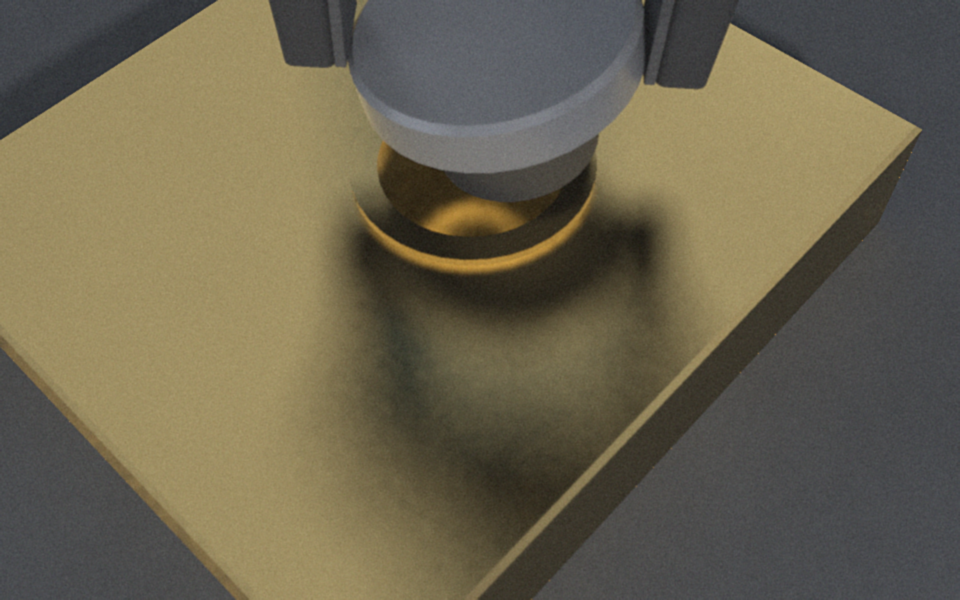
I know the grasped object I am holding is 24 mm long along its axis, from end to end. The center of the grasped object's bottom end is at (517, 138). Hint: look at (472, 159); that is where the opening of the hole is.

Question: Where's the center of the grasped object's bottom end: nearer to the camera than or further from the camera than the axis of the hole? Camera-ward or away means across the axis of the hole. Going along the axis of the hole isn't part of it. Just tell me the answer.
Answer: further

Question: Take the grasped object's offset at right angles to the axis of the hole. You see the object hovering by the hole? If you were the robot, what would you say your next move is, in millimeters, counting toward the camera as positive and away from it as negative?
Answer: +2 mm

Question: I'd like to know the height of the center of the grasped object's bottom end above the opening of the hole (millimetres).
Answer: 2 mm

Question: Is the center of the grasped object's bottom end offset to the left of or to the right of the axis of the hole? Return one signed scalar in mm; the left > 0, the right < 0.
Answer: -7

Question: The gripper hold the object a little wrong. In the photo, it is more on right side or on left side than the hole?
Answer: Right side

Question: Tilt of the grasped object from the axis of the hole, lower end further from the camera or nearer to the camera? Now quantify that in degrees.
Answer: nearer, 1°

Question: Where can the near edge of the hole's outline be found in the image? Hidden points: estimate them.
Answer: (473, 236)

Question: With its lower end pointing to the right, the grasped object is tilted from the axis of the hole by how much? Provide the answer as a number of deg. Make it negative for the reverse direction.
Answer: 9

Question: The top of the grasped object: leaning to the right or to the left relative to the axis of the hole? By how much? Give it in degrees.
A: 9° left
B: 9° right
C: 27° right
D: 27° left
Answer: A

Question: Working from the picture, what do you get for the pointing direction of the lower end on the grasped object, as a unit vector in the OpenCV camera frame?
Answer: [0.19, 0.56, 0.81]

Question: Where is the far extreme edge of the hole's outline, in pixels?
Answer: (472, 90)

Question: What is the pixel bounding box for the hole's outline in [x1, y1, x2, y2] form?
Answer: [377, 90, 568, 236]

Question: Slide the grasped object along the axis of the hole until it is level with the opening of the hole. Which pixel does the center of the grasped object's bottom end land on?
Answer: (517, 148)
